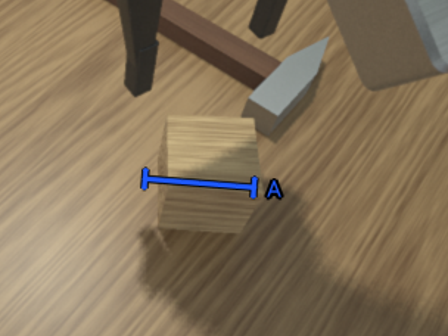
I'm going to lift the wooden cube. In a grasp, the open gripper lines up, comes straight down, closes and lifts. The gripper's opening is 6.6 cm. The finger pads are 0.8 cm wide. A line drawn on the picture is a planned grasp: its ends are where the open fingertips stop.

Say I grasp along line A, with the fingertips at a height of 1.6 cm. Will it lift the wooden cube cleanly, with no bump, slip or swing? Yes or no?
Yes
